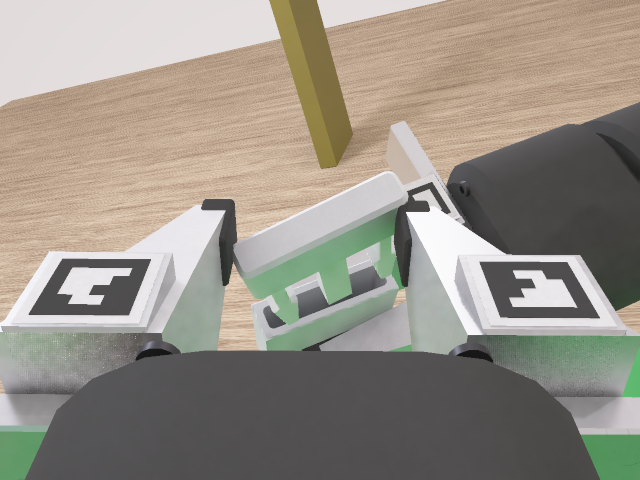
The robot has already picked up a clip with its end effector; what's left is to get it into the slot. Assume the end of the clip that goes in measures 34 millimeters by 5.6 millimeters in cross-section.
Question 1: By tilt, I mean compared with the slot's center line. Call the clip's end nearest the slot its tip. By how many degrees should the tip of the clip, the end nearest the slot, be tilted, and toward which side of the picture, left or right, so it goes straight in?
7° to the left
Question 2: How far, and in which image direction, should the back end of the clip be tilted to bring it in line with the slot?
7° to the right
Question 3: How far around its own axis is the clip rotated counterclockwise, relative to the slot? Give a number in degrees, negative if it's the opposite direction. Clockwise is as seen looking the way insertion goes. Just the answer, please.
2
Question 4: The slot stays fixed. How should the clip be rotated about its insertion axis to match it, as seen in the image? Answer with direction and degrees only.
clockwise 2 degrees
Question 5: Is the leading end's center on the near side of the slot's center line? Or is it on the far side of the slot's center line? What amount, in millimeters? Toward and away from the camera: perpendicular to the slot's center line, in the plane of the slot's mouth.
1.7 mm to the near side
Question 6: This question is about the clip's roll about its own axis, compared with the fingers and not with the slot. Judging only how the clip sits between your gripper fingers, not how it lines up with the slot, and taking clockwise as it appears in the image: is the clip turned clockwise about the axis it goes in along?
No
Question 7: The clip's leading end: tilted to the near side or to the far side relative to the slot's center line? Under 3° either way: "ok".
Far side
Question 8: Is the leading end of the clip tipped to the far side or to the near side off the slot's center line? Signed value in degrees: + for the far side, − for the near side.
6
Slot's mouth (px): (325, 295)
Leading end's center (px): (336, 290)
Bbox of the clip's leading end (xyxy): [279, 256, 392, 326]
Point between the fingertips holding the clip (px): (315, 221)
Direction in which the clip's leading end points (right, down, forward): [0.10, 0.40, 0.91]
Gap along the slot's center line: 7.7 mm
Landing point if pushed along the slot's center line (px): (334, 302)
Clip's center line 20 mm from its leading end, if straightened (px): (340, 255)
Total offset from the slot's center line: 3.1 mm
